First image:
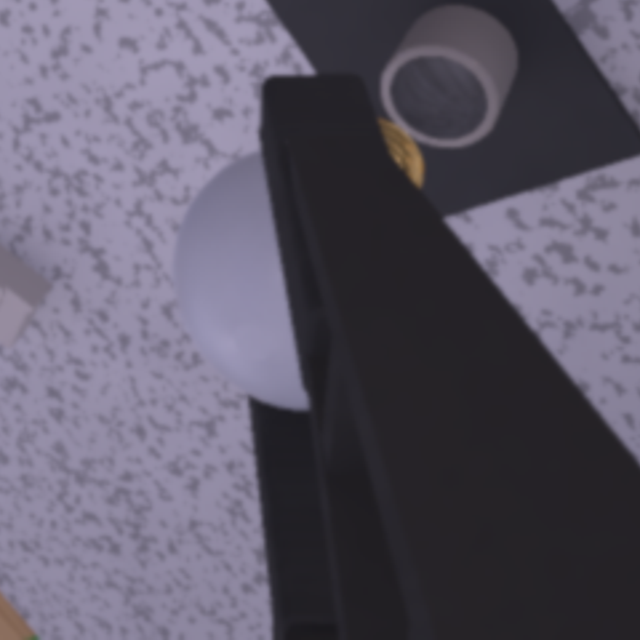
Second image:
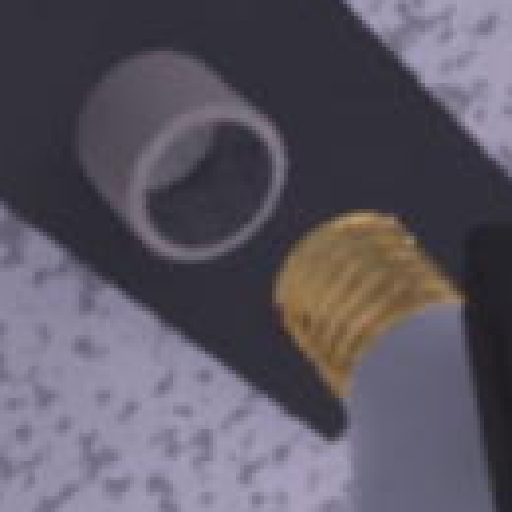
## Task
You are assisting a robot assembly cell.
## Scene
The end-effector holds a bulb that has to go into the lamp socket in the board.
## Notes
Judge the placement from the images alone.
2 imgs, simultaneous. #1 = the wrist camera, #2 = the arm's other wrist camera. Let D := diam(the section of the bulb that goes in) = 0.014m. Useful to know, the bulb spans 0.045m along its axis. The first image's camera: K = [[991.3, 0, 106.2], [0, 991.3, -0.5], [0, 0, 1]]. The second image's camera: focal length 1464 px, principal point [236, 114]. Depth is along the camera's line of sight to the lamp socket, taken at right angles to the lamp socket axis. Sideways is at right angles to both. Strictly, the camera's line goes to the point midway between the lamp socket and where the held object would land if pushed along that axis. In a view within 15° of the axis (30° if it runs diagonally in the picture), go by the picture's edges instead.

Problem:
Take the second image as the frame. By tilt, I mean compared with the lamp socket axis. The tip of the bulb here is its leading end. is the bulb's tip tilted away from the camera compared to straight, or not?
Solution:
no
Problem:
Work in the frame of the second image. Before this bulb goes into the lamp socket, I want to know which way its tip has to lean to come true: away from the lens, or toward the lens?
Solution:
Away from the lens
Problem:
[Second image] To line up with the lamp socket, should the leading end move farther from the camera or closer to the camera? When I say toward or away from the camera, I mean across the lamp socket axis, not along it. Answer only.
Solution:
Closer
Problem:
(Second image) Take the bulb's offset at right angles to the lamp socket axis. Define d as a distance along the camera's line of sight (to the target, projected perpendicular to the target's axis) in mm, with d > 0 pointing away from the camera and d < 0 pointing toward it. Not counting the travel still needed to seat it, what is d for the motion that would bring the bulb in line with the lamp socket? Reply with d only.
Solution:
-2.2
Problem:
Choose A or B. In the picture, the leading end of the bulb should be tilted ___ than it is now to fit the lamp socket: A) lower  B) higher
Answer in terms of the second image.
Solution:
A
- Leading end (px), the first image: [374, 160]
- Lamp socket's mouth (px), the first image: [437, 98]
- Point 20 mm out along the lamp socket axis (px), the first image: [401, 168]
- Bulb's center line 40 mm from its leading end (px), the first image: [270, 314]
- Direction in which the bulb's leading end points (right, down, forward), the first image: [0.49, -0.27, 0.83]
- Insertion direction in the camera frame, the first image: [0.50, -0.40, 0.76]
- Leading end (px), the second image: [339, 270]
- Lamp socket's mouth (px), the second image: [209, 185]
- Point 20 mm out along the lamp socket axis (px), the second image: [304, 281]
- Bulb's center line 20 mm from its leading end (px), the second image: [457, 418]
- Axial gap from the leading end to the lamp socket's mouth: 2.00 cm
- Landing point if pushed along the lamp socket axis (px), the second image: [242, 176]
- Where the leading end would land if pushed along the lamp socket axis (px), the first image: [413, 92]
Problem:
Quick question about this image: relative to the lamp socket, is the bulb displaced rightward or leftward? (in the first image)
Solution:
It's displaced leftward.
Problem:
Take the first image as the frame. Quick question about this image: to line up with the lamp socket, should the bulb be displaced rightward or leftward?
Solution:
It should be displaced rightward.
